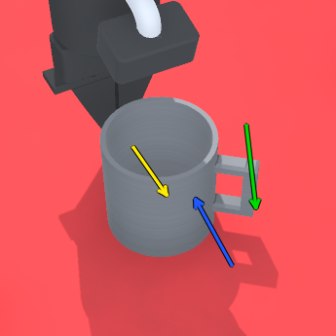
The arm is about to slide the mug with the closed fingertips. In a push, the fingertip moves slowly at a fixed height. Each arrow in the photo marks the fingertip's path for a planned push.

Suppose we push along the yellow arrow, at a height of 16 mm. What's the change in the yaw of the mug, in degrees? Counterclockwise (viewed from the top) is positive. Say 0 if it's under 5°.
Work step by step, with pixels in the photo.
The push goes from (133, 147) to (166, 194).
In the photo, it goes mostly down.
The center of mass is at (169, 184). Projected to the push's height, it's at (169, 200).
The push's line passes through the center of mass.
Pushing down, through the center of mass, slides it with almost no turn.
Answer: 0
